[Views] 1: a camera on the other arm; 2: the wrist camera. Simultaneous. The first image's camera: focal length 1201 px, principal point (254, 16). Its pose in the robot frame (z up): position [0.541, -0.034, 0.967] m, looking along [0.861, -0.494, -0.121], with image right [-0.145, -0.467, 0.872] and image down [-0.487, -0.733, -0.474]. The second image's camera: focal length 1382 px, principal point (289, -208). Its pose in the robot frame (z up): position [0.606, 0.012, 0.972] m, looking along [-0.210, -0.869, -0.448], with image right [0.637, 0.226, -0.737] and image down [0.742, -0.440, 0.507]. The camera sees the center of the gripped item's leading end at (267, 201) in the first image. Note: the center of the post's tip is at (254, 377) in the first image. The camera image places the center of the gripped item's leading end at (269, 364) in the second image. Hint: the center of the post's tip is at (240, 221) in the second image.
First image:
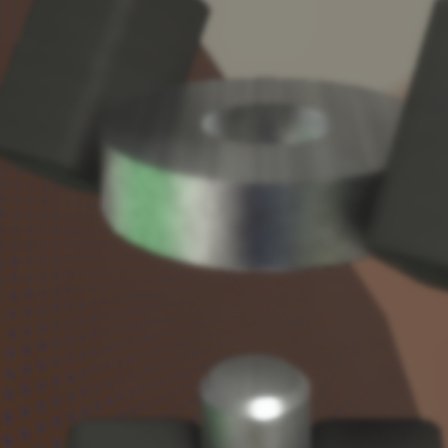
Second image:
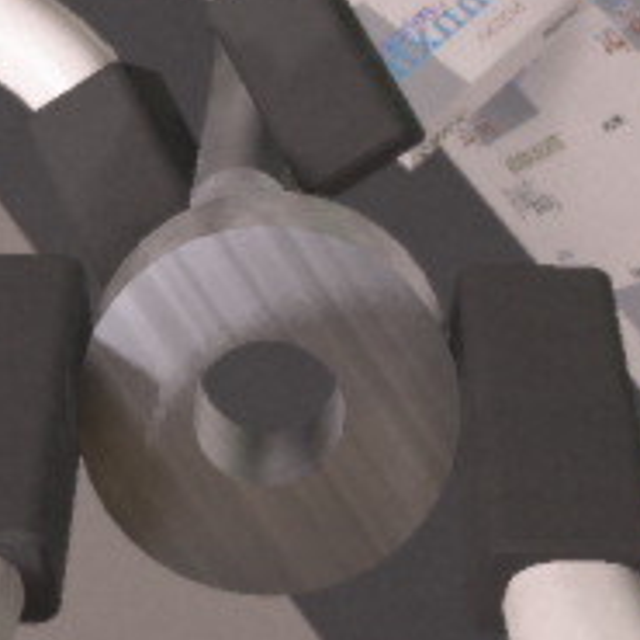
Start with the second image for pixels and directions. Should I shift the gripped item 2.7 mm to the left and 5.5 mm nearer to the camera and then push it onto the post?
Yes. It's already straight, so go ahead.
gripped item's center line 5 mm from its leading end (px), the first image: (267, 141)
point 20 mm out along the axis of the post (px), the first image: (254, 126)
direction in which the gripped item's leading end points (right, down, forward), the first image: [0.00, 0.97, 0.23]
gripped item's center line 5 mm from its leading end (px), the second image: (268, 401)
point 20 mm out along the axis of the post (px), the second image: (230, 345)
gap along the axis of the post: 11.8 mm
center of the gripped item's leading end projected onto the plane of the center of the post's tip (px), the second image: (270, 290)
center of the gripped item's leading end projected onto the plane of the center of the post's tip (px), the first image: (267, 338)
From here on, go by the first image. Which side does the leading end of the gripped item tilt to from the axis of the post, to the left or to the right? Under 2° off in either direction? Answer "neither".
neither
